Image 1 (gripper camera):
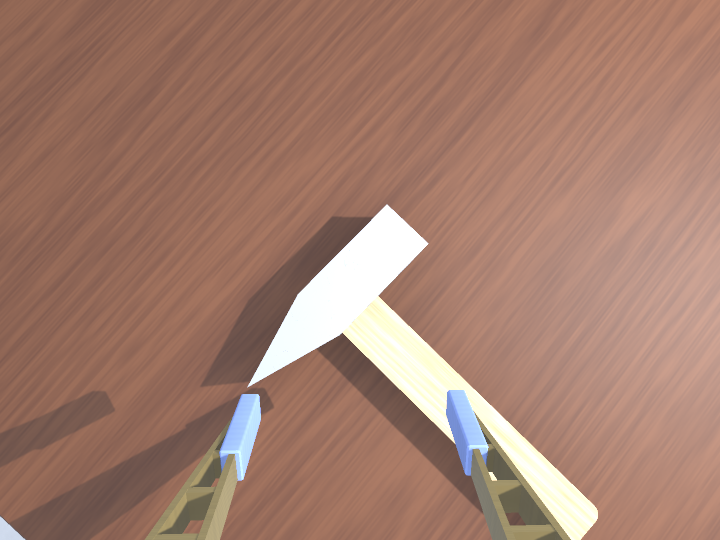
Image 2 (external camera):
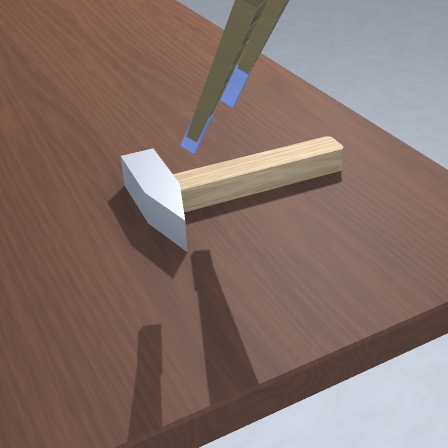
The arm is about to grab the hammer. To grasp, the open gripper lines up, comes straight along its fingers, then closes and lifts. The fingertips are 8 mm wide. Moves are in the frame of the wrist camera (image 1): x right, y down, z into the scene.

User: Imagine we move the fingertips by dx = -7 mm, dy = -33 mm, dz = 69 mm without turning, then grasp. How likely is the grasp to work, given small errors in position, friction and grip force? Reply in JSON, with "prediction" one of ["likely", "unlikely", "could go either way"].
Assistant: {"prediction": "could go either way"}

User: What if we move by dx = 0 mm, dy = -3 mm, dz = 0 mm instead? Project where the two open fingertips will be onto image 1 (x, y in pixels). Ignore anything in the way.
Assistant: [260, 397] and [446, 393]

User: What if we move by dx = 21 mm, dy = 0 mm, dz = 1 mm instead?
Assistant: [321, 405] and [505, 401]

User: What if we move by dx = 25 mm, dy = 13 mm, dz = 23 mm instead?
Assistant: [335, 422] and [498, 419]

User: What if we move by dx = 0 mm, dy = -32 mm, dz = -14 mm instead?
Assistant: [251, 319] and [454, 316]
